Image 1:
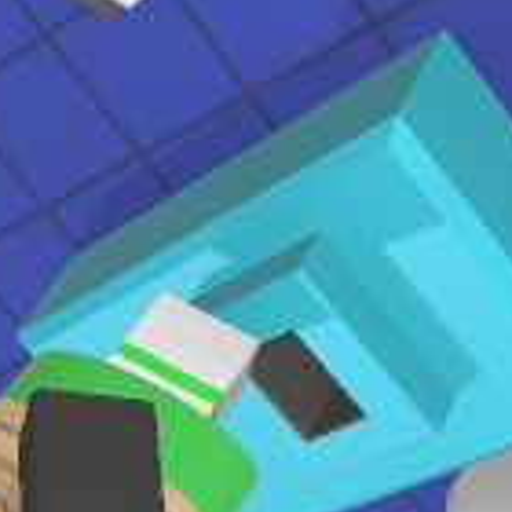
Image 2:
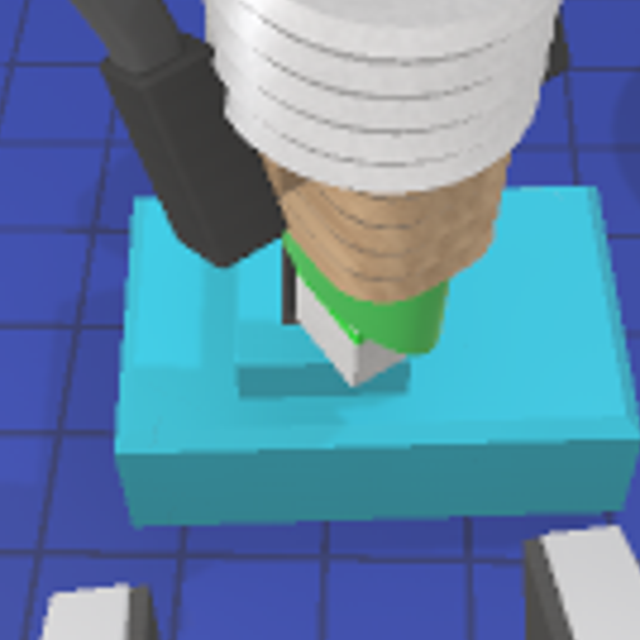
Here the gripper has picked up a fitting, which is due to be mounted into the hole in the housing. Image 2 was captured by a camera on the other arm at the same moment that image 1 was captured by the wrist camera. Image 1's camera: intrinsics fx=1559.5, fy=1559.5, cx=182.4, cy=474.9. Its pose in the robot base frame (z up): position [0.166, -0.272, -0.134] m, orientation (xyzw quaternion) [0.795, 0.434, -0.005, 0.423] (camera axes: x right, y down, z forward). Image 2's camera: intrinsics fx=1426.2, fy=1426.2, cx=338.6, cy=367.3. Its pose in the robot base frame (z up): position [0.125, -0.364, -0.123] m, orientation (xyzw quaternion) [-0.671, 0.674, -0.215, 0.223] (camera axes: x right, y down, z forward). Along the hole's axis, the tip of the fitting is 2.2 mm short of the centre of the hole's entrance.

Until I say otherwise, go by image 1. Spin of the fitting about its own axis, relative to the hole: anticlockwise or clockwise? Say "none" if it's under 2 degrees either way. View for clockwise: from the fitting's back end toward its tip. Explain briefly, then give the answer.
Across its tip, its midline runs from (160, 316) to (250, 363)
Matched to the hole, that would run from (173, 300) to (236, 378)
So it's rolled about 33° anticlockwise
=> anticlockwise
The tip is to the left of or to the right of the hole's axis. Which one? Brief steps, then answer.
Tip at (205, 339), hole at (299, 387)
Gap along the axis ≈ 2.2 mm
Pushed straight in, it lands at (214, 324)
Its miss has a component of 105.3 px to the left
Scale that way ≈ 10.78 px/mm
Offset = 105.3 / 10.78 = 9.8 mm
=> left
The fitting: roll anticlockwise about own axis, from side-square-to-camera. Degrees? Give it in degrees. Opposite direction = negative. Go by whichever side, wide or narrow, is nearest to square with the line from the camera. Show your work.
Across its tip, its midline runs from (160, 316) to (250, 363)
Square to the camera, that would run from (164, 308) to (246, 371)
So it's rolled about 14° anticlockwise
=> +14
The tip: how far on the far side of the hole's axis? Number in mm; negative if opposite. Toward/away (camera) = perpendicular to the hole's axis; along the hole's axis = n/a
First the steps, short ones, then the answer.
Image 1: tip at (205, 339), hole at (299, 387)
Image 2: tip at (350, 339), hole at (320, 279)
Let g be the gap along the axis, d the offset away from image 1's camera, and s the offset to the right in image 1
s ≈ -9.8 mm
In image 1 it looks 0.0 mm out along the axis: 0.71 g + 0.7 d + 0.03 s = 0.0
In image 2 it looks 2.7 mm across the axis (right is positive): 0.9 d - 0.44 s = 2.7
Solving: g = 2.2 mm, d = -1.8 mm
=> -1.8
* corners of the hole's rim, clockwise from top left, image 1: (236, 359), (291, 333), (363, 416), (306, 439)
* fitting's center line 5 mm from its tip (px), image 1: (180, 372)
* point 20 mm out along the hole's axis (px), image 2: (315, 141)
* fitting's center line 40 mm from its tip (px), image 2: (375, 44)
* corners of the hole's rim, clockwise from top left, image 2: (285, 241), (353, 239), (357, 319), (285, 321)
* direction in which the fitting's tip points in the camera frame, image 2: [-0.04, 0.53, 0.84]
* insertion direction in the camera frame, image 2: [0.01, 0.59, 0.81]
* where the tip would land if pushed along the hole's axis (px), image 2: (350, 352)
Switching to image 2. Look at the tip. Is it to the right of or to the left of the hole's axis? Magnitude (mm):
right, 2.9 mm
